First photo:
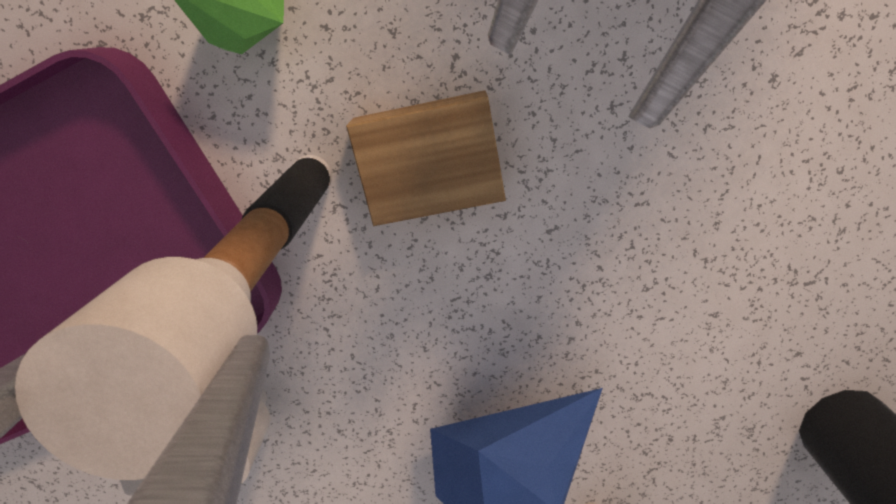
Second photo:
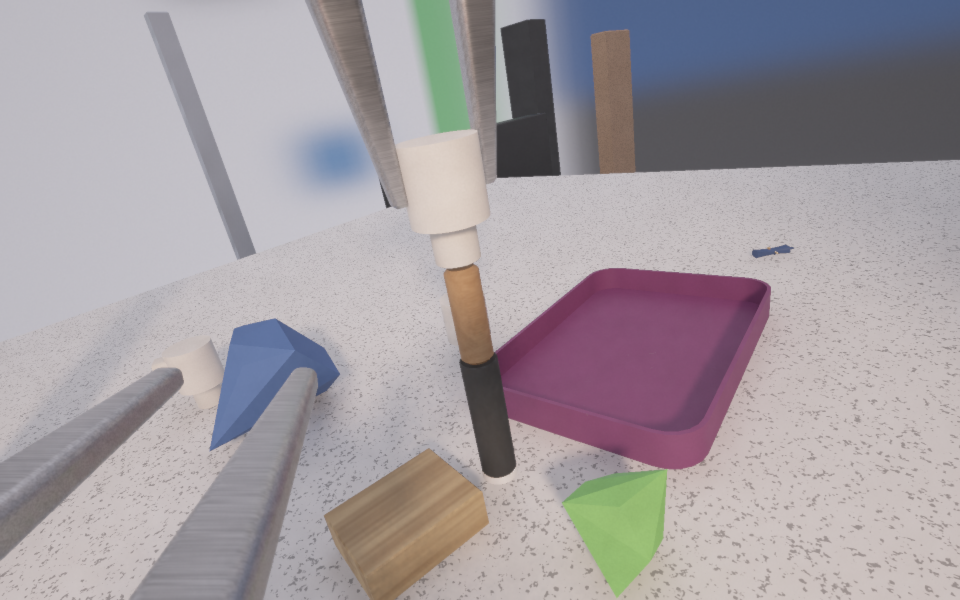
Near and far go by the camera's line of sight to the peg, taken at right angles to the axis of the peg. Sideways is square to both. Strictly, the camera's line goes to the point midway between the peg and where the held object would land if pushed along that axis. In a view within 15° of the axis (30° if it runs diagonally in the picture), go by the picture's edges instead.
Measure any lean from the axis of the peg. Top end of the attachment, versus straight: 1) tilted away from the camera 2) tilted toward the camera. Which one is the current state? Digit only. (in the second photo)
2

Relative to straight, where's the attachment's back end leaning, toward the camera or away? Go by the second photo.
It's leaning toward the camera.
